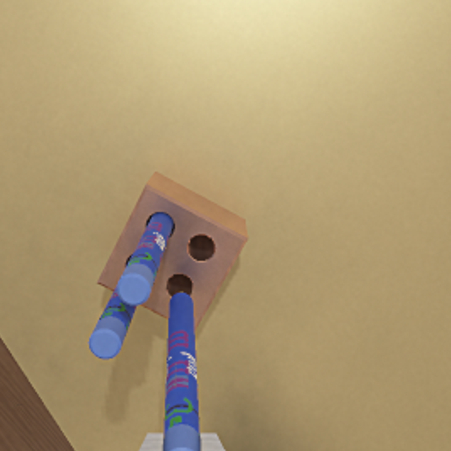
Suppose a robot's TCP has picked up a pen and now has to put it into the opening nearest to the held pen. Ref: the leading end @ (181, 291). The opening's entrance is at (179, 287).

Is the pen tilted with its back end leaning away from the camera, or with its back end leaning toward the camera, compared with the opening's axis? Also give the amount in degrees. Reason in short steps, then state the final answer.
If it were straight, the pen would be seen about 17° from end-on
It's seen about 20° from end-on
Its back end leans 20 - 17 = 3° away from the camera, so its leading end points toward the camera
Final answer: 3 deg away
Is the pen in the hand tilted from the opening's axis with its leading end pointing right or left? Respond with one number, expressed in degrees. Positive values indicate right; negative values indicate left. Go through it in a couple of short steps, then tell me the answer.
Leading end at (181, 291)
50 mm back along its center line: (181, 333)
If it were straight, that would be at (174, 327)
The difference has a component of 8.0 px right
At about 2.46 px/mm, that's 8.0 / 2.46 = 3.3 mm
Its back end leans asin(3.3 / 50) = 4° that way, so its leading end points left
Final answer: -4
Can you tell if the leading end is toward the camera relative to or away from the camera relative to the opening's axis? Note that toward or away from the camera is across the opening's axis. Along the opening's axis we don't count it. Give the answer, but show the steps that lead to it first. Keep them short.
Leading end at (181, 291), opening at (179, 287)
Gap along the axis ≈ 0.2 mm
Pushed straight in, it lands at (181, 291)
Its miss has a component of 4.3 px away from the camera
Scale that way ≈ 2.01 px/mm
Offset = 4.3 / 2.01 = 2.1 mm
Final answer: away
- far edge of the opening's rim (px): (177, 299)
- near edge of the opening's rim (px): (182, 274)
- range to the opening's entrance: 32.2 cm
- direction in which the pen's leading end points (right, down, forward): [0.01, -0.39, 0.92]
